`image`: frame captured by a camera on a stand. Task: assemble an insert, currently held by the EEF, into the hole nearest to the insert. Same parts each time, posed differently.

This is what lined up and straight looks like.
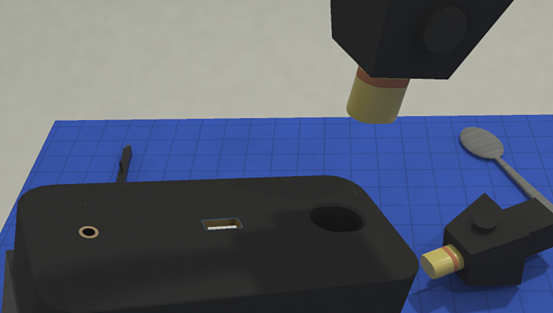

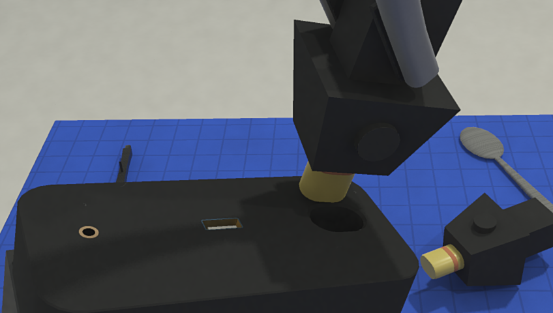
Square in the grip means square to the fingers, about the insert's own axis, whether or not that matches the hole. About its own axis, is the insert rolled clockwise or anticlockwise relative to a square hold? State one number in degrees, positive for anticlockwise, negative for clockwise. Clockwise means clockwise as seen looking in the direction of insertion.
-17
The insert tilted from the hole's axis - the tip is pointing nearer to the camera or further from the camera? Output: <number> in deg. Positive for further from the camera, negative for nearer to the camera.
6
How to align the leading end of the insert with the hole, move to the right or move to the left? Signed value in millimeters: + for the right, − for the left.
7.9
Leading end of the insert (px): [321, 190]
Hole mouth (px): [337, 216]
